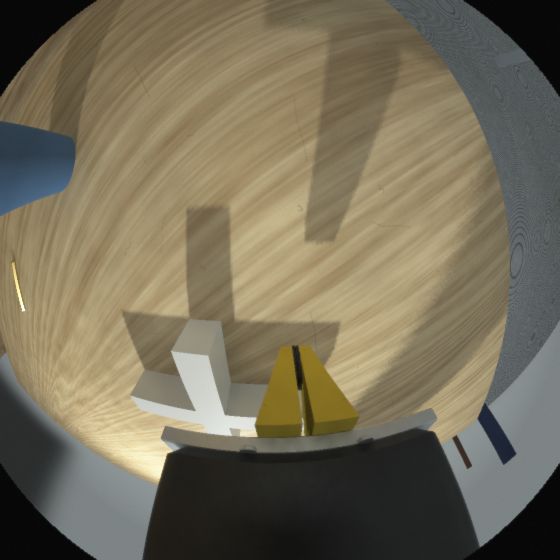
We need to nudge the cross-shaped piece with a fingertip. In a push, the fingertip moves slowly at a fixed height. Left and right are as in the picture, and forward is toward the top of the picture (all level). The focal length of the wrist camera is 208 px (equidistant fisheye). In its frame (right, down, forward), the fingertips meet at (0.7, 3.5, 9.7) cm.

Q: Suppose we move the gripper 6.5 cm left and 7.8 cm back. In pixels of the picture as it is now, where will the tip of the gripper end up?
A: (204, 420)

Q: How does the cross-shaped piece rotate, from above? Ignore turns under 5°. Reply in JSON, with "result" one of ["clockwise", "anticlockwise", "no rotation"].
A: {"result": "no rotation"}

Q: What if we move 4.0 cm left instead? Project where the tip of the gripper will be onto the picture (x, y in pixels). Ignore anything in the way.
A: (214, 351)

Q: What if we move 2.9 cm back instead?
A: (292, 387)
